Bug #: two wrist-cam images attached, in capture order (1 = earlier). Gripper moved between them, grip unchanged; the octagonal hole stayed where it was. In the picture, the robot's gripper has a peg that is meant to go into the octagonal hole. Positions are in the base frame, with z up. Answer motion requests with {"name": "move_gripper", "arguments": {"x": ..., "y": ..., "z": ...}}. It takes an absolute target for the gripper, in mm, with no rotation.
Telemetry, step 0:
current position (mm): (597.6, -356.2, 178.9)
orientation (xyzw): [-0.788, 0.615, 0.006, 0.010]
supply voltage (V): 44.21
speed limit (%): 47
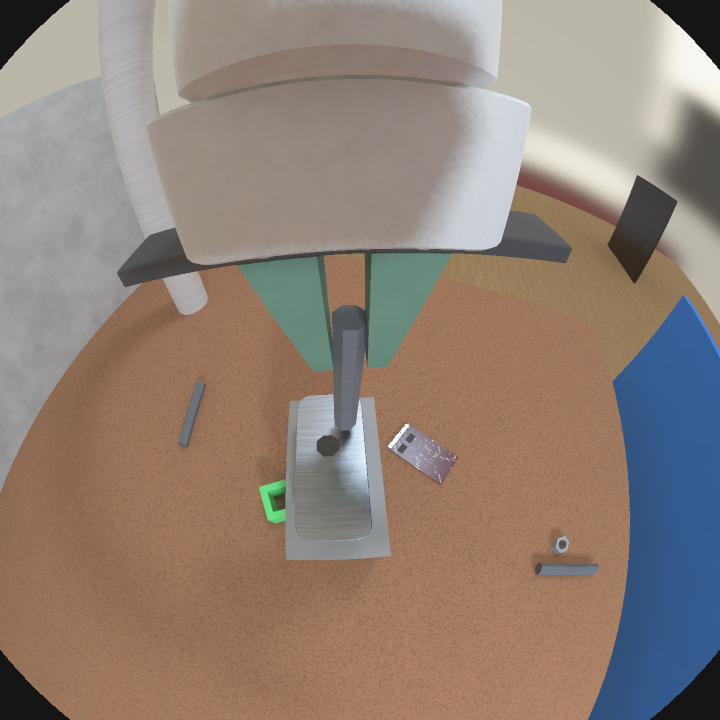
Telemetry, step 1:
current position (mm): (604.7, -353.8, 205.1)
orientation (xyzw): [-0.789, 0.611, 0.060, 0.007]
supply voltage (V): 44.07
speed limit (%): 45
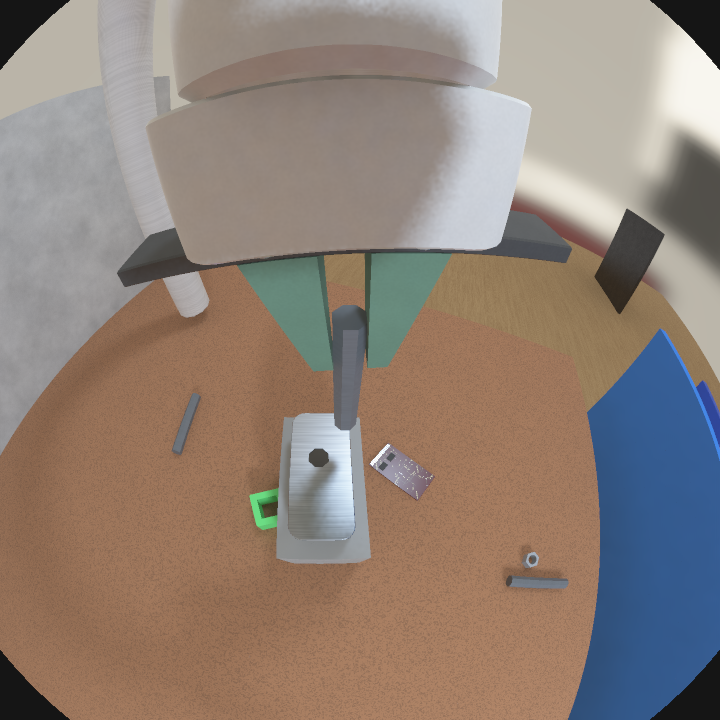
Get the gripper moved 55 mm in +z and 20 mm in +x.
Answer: {"name": "move_gripper", "arguments": {"x": 624.7, "y": -353.8, "z": 260.1}}
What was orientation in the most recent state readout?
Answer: [-0.789, 0.611, 0.060, 0.007]
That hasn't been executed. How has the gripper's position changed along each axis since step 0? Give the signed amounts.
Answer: (7.1, 2.4, 26.2)
